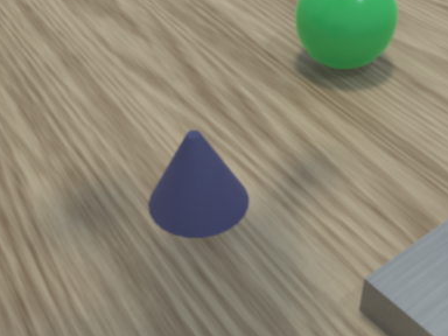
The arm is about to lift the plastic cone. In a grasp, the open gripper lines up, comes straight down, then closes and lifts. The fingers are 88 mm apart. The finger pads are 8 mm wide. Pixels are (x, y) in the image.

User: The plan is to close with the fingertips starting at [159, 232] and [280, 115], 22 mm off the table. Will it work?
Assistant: No
